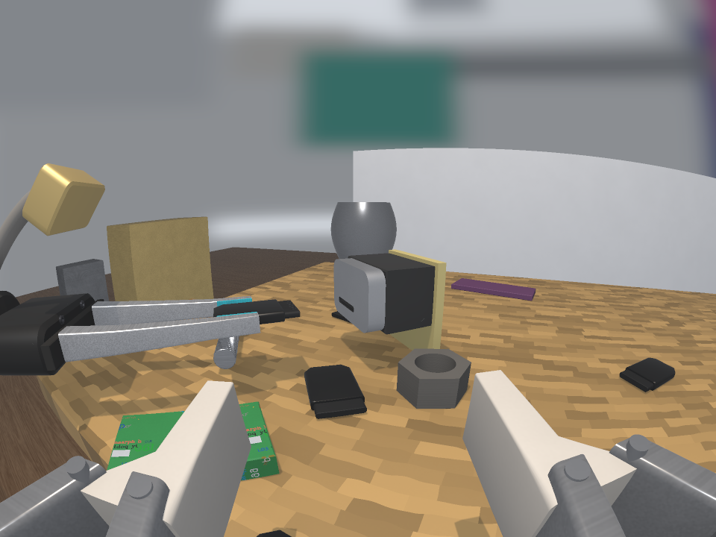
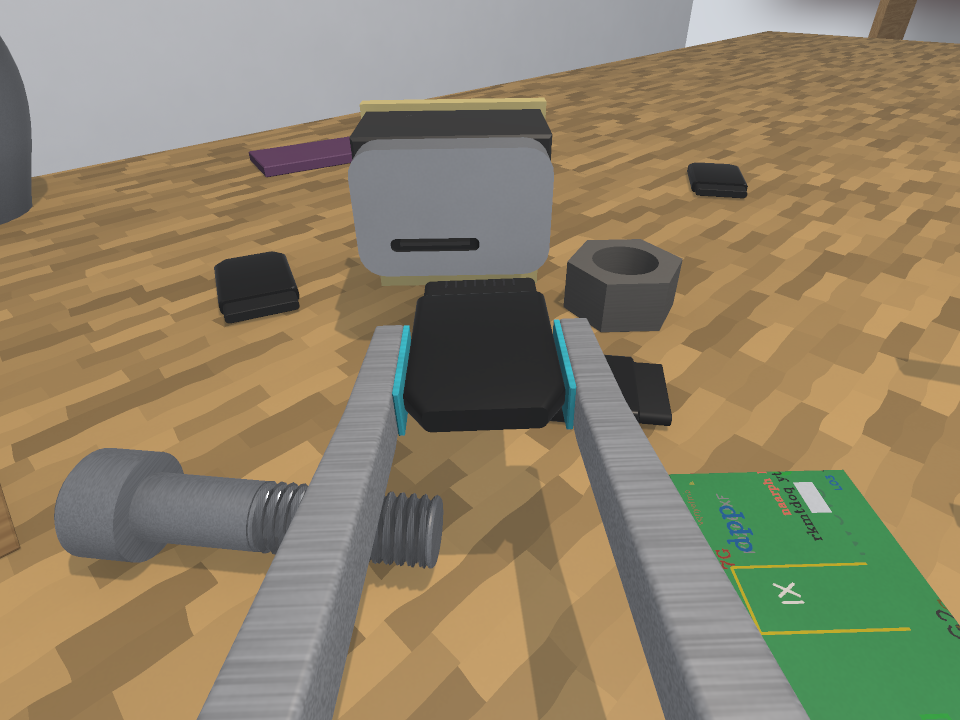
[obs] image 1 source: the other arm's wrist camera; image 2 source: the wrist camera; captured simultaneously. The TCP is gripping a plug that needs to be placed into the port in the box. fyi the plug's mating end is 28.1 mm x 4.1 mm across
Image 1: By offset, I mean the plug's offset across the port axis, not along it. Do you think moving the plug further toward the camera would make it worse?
Yes

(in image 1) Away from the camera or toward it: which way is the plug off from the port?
toward

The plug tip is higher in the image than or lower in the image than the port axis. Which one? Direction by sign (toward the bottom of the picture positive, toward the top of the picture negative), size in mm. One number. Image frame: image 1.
-1.6
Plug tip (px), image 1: (295, 308)
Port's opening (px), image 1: (345, 304)
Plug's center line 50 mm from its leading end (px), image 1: (216, 316)
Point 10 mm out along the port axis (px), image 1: (332, 305)
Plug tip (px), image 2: (480, 286)
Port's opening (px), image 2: (435, 244)
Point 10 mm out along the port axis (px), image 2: (433, 258)
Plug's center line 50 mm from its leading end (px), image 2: (485, 415)
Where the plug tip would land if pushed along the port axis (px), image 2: (477, 225)
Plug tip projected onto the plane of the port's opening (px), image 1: (353, 300)

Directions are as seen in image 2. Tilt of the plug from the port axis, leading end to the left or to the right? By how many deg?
Right, 0.1°
